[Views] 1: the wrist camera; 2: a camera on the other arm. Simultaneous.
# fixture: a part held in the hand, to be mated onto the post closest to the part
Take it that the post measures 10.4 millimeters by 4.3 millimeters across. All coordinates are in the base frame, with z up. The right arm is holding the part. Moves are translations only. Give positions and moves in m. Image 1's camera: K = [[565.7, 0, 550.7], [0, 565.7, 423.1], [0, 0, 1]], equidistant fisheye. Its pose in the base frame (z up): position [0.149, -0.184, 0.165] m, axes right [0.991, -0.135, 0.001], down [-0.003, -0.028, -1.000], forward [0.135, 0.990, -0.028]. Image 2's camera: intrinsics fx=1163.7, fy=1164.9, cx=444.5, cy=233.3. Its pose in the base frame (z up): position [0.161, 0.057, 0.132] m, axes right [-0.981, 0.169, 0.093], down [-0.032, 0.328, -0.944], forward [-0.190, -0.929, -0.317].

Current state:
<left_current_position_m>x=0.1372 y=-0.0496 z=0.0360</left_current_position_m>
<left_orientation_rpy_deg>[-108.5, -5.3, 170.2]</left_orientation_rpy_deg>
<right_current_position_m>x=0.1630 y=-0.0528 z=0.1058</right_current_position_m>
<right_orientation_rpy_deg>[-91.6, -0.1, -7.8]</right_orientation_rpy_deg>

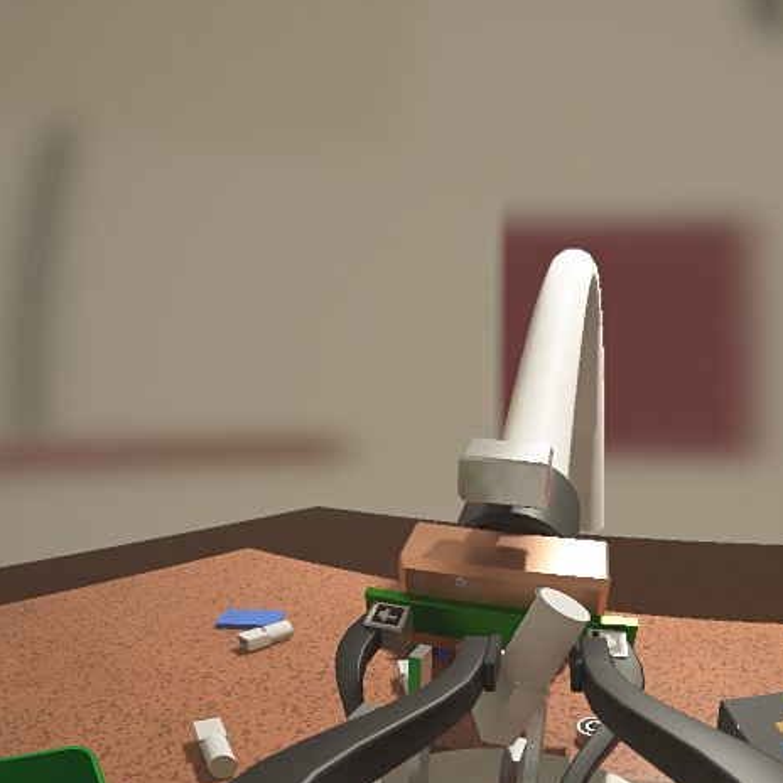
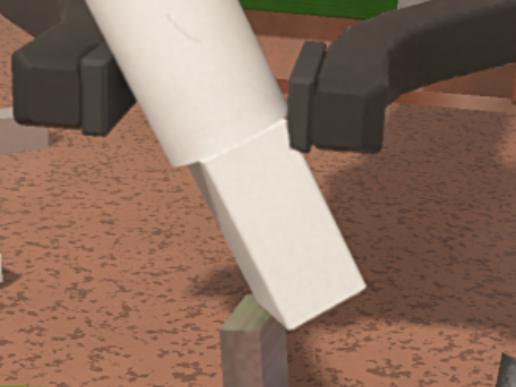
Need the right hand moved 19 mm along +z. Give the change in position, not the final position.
x=0.0000 y=0.0000 z=0.0190

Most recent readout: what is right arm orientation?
[-91.6, -0.1, -7.8]

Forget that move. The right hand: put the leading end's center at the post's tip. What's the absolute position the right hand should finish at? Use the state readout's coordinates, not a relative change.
x=0.1687 y=-0.0580 z=0.1017
